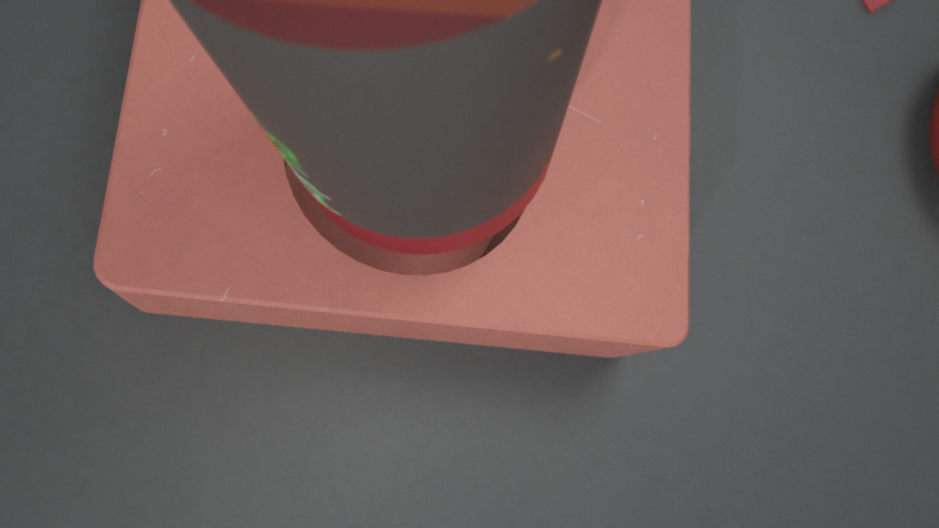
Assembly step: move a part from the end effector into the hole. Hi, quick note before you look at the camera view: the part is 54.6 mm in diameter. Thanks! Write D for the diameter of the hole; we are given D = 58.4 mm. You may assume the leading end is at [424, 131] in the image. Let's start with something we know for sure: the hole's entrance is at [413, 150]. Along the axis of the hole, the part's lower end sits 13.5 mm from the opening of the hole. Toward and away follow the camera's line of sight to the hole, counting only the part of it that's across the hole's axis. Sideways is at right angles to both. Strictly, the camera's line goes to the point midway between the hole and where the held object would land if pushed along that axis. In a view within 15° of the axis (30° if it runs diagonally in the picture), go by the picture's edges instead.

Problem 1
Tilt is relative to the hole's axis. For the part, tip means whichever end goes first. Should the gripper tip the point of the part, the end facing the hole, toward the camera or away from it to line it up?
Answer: Toward the camera

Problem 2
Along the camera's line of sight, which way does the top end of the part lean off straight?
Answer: Toward the camera

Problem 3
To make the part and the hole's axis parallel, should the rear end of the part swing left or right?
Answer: right
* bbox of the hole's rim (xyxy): [282, 33, 534, 275]
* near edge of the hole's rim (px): [361, 262]
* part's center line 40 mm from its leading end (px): [409, 34]
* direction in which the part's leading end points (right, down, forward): [0.00, 0.19, 0.98]
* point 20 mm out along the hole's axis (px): [429, 116]
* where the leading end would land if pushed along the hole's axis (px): [414, 153]
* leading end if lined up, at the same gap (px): [424, 128]
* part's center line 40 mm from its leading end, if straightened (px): [469, 36]
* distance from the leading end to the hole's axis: 0.6 mm
